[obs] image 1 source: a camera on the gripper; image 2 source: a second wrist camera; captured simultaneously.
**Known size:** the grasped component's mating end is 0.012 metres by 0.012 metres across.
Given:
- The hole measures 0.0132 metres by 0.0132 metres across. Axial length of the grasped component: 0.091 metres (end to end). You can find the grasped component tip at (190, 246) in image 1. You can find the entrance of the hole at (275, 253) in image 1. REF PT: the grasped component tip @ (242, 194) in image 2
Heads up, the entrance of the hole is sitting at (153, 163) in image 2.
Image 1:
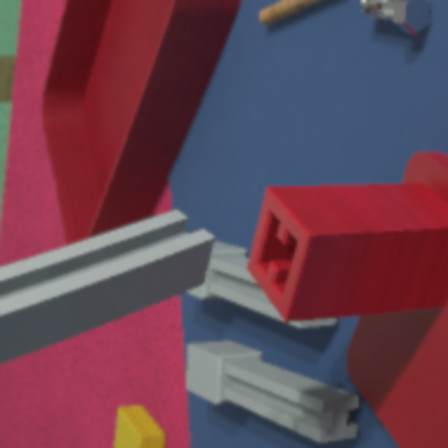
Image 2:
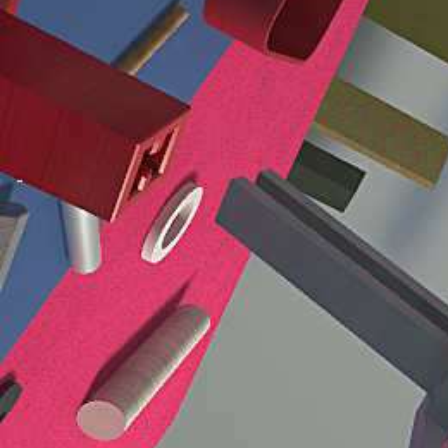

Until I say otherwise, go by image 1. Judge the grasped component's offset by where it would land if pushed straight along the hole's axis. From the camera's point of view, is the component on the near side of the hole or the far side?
The far side.
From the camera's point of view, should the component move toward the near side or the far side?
Toward the near side.
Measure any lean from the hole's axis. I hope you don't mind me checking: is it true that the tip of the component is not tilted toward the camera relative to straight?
Yes
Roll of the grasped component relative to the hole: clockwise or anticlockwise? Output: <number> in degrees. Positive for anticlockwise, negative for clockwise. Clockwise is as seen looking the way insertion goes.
-3
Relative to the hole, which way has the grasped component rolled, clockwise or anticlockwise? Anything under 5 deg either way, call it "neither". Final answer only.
neither
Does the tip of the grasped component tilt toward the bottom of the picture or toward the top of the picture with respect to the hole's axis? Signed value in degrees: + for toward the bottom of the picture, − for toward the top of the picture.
-15
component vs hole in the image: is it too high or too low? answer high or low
high
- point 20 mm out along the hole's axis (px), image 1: (191, 257)
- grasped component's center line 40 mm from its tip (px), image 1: (35, 303)
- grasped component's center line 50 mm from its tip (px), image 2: (409, 325)
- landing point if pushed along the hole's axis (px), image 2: (164, 155)
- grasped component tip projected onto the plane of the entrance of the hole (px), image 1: (267, 243)
